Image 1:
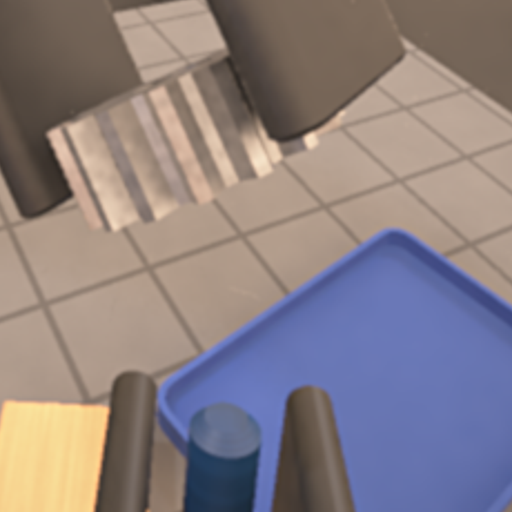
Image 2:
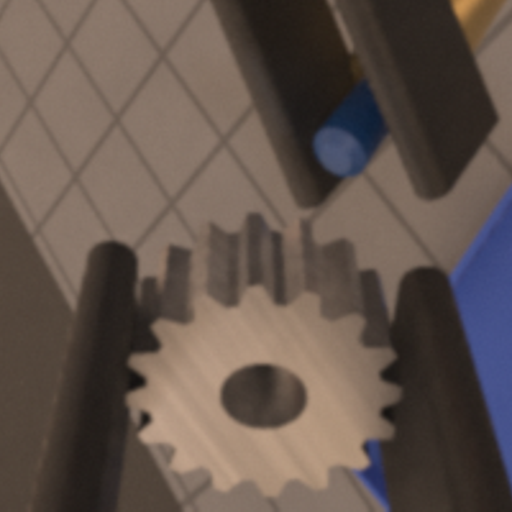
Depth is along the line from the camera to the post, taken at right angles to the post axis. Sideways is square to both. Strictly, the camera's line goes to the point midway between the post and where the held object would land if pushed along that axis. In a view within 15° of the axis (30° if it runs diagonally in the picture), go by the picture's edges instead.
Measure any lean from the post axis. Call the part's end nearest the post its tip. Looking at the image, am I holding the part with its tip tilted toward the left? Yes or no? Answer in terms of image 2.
Yes
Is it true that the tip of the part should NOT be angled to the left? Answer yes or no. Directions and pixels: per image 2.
yes
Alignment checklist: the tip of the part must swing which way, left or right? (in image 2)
right
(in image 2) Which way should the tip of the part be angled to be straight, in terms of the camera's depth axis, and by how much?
Toward the camera, 17°
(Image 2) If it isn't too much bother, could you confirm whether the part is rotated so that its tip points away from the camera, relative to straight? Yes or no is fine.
Yes
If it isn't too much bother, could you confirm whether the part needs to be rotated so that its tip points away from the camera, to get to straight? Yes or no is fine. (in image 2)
No
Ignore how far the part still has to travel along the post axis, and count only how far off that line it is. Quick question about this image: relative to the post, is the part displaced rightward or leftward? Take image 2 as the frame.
It's displaced rightward.
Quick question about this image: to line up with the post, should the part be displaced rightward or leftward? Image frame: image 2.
It should be displaced leftward.
